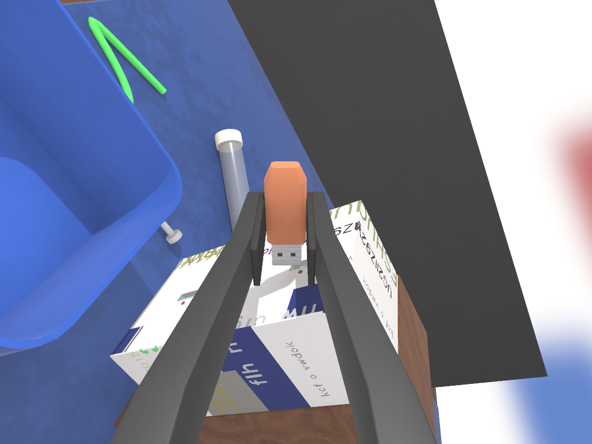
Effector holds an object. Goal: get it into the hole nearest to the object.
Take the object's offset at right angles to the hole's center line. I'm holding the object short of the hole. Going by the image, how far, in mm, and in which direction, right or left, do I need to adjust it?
5 mm, right
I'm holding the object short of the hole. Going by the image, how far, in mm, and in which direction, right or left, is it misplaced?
5 mm, left
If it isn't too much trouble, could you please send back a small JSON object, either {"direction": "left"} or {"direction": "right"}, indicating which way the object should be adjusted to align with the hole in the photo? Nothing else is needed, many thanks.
{"direction": "right"}
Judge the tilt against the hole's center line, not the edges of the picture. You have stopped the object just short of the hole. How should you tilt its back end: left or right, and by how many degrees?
Left, 24°
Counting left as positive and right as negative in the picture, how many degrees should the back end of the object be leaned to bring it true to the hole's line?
24°
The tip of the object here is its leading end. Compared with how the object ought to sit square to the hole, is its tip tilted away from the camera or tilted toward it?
Away from the camera
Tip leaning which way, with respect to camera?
Away from the camera.
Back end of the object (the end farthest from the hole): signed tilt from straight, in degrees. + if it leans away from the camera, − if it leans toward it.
-15°
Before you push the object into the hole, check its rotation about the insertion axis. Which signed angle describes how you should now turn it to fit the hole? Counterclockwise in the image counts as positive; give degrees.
-13°
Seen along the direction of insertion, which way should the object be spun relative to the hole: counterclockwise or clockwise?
It should be spun clockwise.
